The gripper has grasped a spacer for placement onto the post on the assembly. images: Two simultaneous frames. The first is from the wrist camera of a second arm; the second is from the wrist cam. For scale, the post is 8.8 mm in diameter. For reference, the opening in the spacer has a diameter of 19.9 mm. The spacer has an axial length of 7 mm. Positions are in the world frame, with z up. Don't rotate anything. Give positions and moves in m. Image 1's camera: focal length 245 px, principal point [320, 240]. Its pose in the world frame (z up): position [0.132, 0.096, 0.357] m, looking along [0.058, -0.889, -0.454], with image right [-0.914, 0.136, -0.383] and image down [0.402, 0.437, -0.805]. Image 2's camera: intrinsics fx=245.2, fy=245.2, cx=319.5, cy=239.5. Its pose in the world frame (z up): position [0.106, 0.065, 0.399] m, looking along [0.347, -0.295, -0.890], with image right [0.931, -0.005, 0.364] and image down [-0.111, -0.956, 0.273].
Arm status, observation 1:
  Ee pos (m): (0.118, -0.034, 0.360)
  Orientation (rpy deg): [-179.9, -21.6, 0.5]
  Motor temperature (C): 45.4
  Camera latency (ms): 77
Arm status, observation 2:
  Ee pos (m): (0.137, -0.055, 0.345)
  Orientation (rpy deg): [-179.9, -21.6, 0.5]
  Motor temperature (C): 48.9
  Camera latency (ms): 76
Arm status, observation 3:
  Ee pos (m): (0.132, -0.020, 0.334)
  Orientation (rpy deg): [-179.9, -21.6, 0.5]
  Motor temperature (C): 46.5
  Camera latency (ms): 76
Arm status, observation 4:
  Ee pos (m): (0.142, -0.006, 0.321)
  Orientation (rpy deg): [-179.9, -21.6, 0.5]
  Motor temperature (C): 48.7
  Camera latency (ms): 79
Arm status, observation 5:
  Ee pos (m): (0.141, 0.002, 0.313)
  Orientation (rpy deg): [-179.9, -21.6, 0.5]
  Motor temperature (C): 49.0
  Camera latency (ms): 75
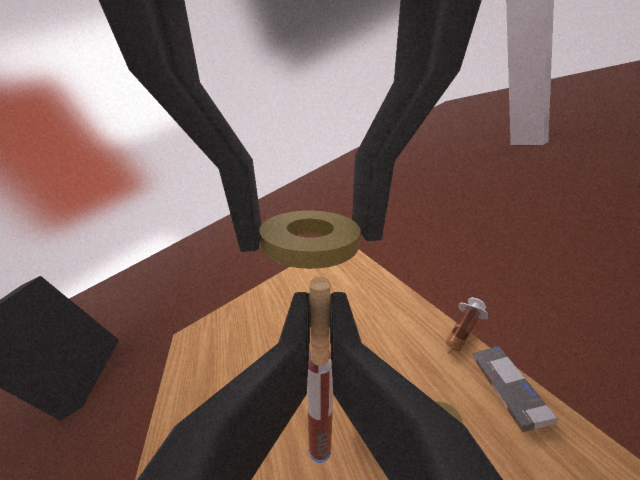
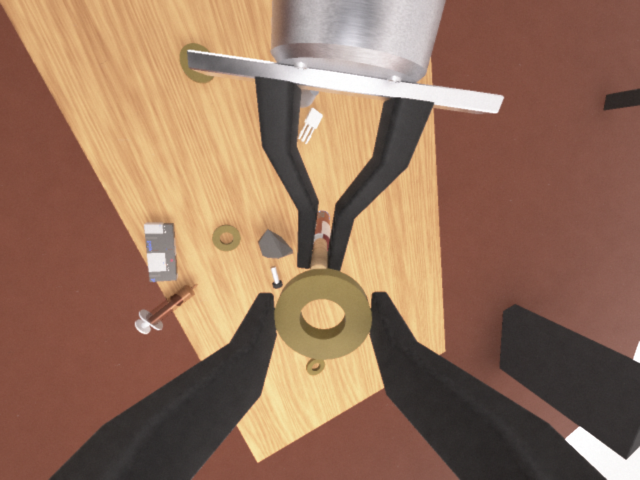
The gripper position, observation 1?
(0.118, -0.034, 0.360)

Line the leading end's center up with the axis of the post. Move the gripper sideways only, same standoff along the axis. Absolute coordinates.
(0.139, 0.015, 0.312)

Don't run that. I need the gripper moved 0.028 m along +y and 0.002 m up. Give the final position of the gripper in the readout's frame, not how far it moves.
(0.141, 0.030, 0.315)
